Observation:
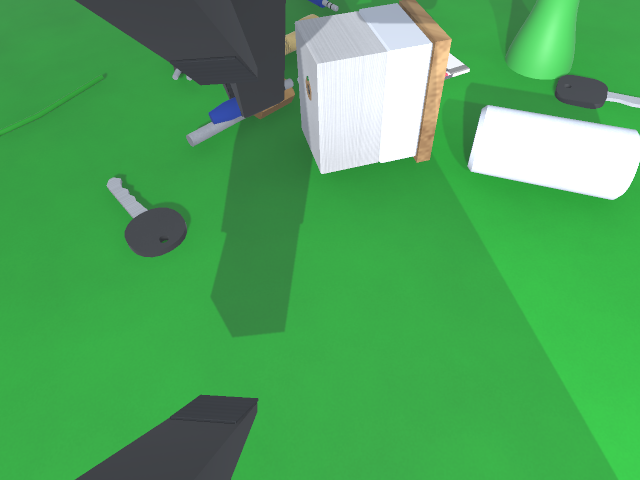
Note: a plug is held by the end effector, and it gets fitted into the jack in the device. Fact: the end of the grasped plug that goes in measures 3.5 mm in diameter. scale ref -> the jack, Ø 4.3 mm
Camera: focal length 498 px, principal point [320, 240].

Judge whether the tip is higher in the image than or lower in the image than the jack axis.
Higher
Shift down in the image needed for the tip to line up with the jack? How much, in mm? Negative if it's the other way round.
4
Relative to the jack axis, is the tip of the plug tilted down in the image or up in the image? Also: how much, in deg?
13 deg up
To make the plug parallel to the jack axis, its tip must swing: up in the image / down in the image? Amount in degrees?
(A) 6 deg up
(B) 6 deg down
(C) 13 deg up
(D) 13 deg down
D
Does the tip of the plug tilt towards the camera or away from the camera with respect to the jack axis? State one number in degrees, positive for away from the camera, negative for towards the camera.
9
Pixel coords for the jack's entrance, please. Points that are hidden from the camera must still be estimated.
[308, 89]
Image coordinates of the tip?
[292, 81]
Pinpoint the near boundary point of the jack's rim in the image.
[309, 89]
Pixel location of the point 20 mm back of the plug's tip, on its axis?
[248, 101]
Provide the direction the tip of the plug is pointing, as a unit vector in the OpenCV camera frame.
[0.86, -0.46, 0.22]
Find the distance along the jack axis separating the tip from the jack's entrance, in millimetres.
7
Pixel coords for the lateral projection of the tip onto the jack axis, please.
[292, 92]
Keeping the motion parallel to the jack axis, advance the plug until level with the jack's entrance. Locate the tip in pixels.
[308, 79]
